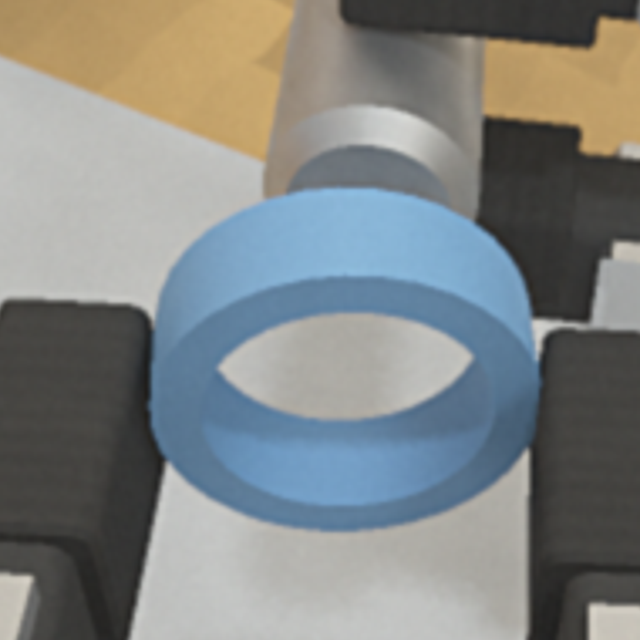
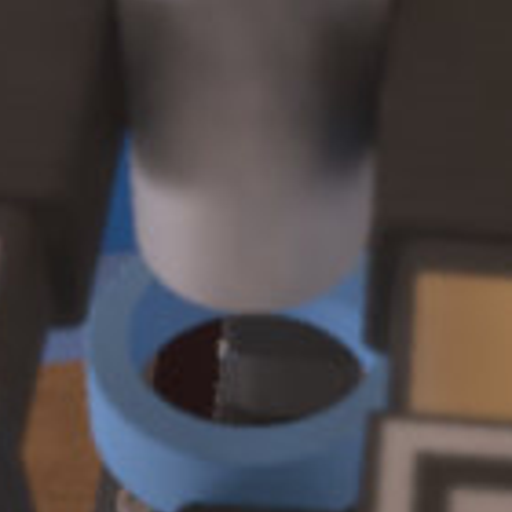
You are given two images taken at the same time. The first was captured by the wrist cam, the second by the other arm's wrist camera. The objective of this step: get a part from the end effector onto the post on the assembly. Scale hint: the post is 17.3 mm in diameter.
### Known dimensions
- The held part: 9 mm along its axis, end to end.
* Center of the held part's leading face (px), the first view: (344, 328)
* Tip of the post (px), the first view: (368, 212)
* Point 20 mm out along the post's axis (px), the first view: (346, 401)
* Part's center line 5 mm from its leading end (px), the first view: (347, 379)
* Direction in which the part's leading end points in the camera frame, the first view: [-0.09, -0.79, 0.60]
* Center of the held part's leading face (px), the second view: (255, 330)
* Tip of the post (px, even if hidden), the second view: (253, 237)
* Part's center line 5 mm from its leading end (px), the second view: (254, 371)
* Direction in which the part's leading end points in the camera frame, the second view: [0.09, -0.77, -0.63]
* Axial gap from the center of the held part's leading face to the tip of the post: 13 mm
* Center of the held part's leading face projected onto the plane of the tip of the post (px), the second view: (255, 229)
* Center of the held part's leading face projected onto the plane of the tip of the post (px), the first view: (358, 212)
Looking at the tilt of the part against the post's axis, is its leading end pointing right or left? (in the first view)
Left
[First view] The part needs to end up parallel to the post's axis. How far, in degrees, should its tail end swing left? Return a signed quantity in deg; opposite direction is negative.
7.2
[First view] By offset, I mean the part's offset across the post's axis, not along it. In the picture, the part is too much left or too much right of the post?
Too much left
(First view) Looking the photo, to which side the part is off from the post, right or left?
Left
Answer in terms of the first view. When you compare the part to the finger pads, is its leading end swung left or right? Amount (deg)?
Left, 7.2 degrees
